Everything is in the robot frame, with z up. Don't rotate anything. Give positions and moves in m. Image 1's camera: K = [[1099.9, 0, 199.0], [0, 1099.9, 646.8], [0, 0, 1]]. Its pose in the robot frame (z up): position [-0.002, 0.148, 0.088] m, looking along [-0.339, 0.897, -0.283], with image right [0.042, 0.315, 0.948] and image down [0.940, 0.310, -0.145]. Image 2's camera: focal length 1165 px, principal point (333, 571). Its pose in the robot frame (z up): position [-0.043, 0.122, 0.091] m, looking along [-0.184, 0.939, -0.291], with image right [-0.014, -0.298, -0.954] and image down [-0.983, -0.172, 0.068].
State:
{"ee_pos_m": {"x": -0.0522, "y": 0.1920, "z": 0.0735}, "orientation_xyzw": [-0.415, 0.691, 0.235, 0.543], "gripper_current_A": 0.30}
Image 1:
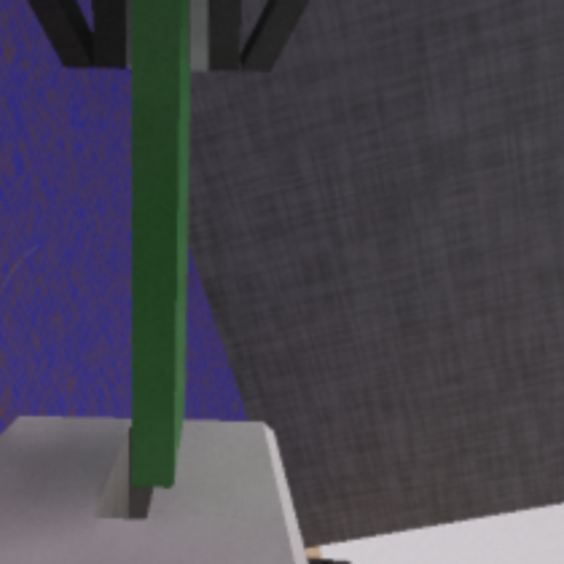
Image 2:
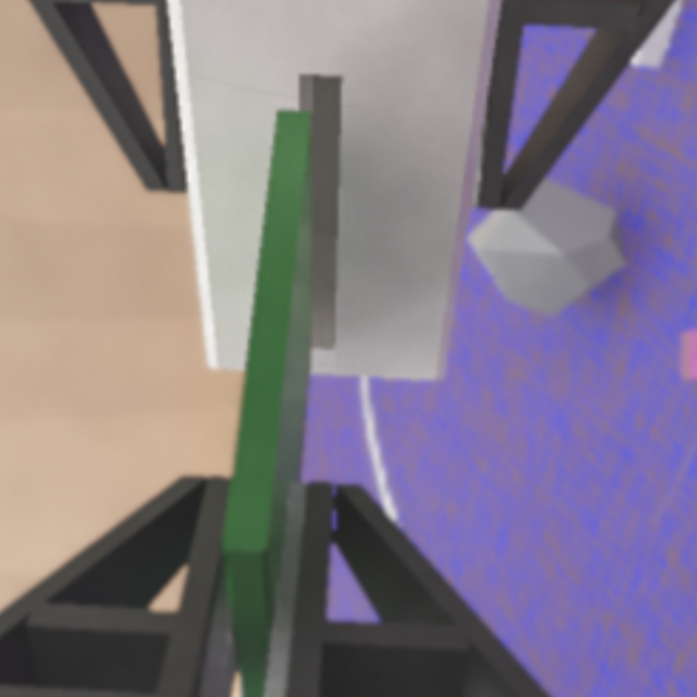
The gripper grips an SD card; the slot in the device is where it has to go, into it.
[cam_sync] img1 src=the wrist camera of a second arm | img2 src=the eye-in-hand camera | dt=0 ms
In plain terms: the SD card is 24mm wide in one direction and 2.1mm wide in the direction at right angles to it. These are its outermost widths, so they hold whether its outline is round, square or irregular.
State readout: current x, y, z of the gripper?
{"x": -0.0522, "y": 0.1920, "z": 0.0735}
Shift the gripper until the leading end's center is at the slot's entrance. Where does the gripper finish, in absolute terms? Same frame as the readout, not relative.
{"x": -0.0506, "y": 0.1913, "z": 0.0720}
